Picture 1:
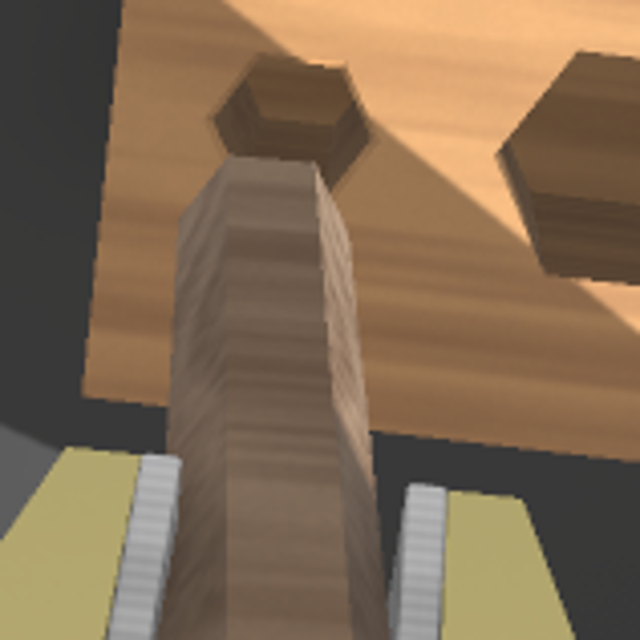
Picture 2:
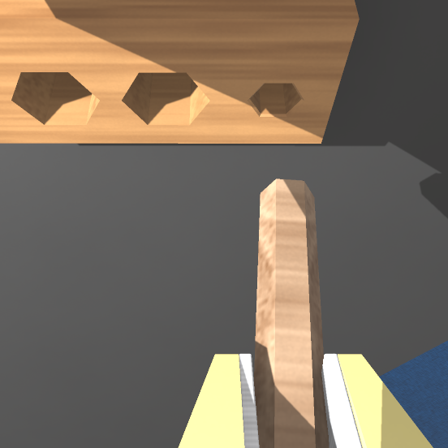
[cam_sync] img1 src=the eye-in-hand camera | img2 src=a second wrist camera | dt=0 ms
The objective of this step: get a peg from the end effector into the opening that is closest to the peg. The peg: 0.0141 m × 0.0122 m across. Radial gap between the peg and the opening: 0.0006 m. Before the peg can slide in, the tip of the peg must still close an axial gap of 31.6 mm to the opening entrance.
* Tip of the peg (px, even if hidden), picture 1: (263, 221)
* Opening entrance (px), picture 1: (291, 131)
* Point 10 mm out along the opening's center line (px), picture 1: (286, 159)
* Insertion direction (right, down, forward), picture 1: [-0.01, -0.21, 0.98]
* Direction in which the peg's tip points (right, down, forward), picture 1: [-0.08, -0.35, 0.93]
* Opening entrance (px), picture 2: (275, 100)
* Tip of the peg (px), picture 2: (287, 192)
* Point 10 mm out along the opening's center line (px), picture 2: (278, 126)
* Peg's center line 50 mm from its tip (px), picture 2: (289, 388)
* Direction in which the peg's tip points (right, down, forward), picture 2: [0.09, -0.75, 0.66]
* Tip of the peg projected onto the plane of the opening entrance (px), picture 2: (278, 102)
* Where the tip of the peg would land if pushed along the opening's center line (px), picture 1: (284, 123)

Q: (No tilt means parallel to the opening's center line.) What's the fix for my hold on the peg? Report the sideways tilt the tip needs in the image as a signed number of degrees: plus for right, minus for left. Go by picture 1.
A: 6°

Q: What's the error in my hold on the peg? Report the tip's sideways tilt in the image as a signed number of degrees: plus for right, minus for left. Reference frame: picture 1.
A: -6°

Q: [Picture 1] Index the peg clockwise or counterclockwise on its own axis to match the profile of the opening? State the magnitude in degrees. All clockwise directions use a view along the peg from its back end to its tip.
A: 0°

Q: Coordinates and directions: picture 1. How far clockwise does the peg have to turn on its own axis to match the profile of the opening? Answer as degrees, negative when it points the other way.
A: 0

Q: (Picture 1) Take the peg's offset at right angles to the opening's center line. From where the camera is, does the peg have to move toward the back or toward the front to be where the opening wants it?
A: back

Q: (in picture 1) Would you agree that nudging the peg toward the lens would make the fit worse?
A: Yes

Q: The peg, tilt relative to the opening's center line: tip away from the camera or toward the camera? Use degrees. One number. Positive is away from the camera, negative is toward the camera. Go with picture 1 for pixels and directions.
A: -8
